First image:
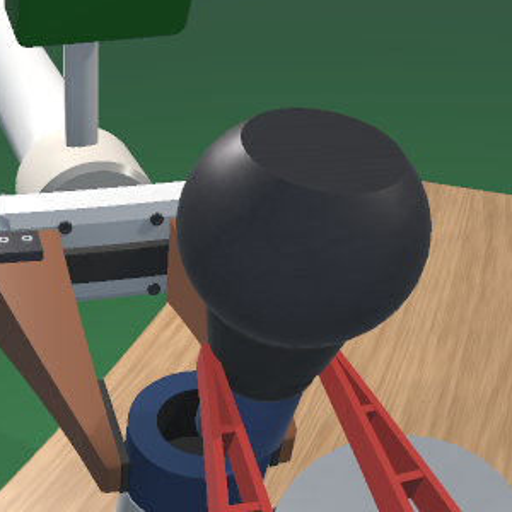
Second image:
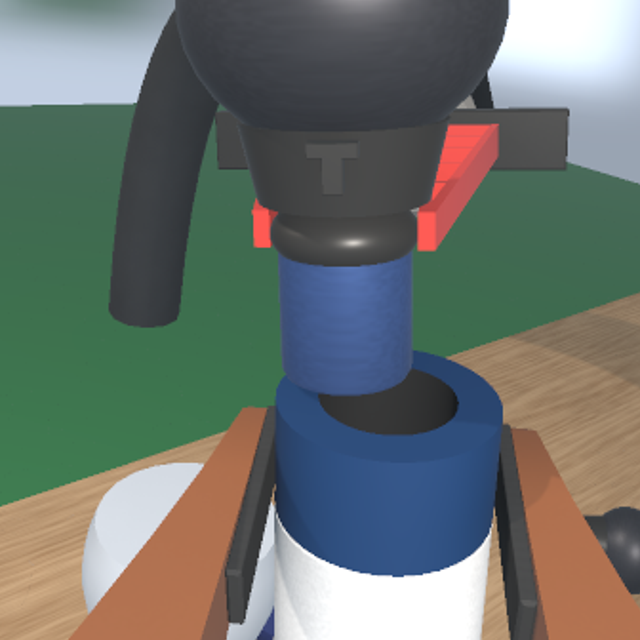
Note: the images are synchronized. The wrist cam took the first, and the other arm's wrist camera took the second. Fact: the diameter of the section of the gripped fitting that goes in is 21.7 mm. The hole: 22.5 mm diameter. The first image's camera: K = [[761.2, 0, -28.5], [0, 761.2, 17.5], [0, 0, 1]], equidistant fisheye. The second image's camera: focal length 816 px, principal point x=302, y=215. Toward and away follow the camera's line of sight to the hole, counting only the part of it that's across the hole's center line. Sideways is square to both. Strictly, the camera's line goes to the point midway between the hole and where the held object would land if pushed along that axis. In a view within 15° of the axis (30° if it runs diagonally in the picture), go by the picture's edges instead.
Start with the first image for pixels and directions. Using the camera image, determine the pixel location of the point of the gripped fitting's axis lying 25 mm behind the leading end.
x=265, y=353
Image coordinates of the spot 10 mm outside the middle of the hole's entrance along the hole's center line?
x=209, y=392
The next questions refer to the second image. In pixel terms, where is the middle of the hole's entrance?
x=387, y=397
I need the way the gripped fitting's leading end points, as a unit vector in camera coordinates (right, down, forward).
[0.03, 0.97, 0.23]
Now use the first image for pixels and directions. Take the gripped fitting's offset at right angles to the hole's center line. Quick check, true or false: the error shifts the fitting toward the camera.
True
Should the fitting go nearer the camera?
No
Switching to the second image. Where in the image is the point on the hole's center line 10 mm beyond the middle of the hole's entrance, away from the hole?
x=390, y=340
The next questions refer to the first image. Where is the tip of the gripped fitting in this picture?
x=239, y=427
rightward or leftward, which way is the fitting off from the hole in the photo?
rightward
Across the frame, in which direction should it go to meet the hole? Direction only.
left
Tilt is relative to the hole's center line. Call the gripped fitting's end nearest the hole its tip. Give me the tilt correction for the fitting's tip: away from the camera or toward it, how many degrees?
Toward the camera, 2°
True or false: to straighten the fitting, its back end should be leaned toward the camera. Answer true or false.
false
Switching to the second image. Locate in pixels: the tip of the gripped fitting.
x=346, y=368
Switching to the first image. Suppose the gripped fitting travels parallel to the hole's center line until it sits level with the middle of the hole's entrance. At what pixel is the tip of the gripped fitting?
x=238, y=431
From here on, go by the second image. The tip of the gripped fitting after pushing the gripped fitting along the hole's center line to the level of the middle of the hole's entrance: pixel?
x=346, y=377
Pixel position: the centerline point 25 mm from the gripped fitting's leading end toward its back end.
x=344, y=223
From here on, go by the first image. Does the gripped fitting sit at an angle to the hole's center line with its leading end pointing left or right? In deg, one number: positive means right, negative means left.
-4
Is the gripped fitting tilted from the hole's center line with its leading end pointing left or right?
left
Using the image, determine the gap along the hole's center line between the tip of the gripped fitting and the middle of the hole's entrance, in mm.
2
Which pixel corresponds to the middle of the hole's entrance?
x=203, y=421
